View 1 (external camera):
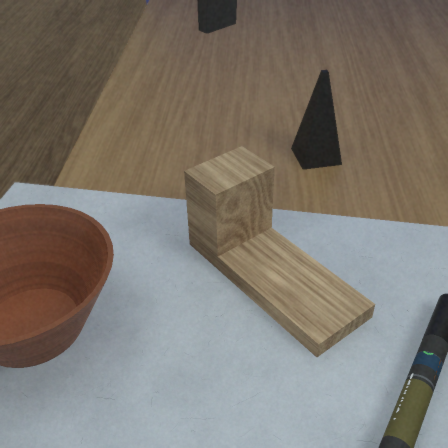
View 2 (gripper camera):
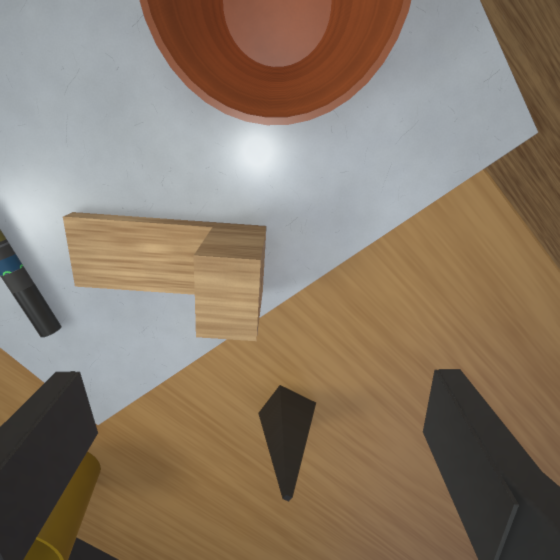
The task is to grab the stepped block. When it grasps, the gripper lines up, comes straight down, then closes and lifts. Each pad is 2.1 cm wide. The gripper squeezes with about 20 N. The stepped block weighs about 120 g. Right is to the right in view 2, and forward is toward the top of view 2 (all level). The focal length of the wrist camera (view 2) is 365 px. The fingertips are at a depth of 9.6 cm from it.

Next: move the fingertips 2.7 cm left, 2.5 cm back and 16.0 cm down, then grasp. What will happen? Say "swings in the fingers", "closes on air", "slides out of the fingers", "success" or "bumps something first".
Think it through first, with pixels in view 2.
Open fingertips: (170, 266) and (299, 264)
Their height above the table: 2.1 cm
Way in: clear.
The fingers overlap it by 4.8 cm from their tips.
Width at the pads: 3.7 cm
Once gripped, the pads press on it head-on.
Weight: about 120 g
Center of mass: (201, 268), 2.4 cm horizontally from the middle of where it's gripped
The pads can hold that.
Answer: success
